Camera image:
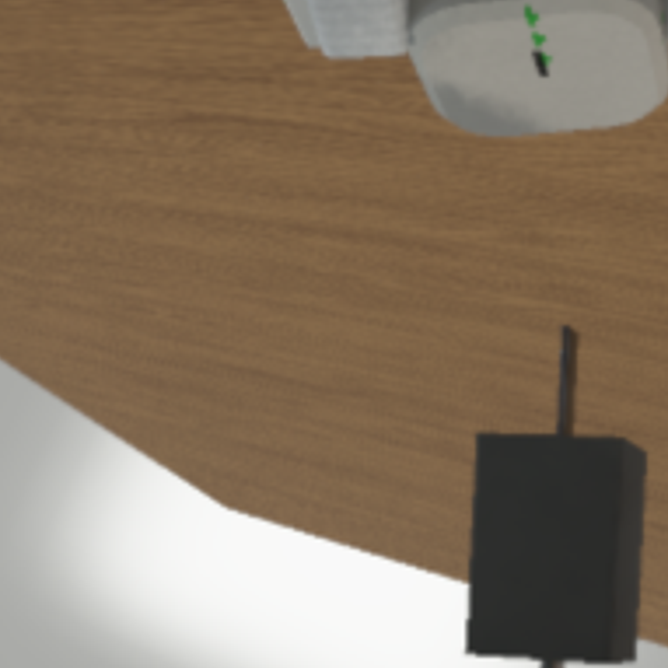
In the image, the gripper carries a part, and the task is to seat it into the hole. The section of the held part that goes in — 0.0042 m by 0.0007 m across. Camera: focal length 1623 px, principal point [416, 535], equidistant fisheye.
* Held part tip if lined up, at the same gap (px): [542, 330]
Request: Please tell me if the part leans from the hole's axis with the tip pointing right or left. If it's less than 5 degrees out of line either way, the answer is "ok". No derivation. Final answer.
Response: ok
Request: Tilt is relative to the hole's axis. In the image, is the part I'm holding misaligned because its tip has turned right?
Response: Yes
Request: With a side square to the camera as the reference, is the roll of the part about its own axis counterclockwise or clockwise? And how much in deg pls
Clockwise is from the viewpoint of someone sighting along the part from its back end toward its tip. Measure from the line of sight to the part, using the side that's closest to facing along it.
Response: Unclear from this view: somewhere between 3 degrees counterclockwise and 35 degrees counterclockwise. I'd look again from closer, or from another side.
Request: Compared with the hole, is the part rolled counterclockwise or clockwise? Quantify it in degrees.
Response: Hard to tell from this view: probably between 3 degrees clockwise and 28 degrees counterclockwise. A closer look or another angle would help.
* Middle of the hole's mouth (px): [540, 63]
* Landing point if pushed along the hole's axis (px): [565, 62]
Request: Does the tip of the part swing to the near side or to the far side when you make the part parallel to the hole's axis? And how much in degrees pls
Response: Far side, 16 degrees
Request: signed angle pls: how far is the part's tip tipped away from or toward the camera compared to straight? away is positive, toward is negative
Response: -16°
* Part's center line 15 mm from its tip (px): [561, 512]
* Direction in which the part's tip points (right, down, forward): [0.06, -1.00, 0.04]
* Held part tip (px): [570, 329]
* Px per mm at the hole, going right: 11.2
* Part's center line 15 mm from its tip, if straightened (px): [571, 503]
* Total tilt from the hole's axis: 16 degrees
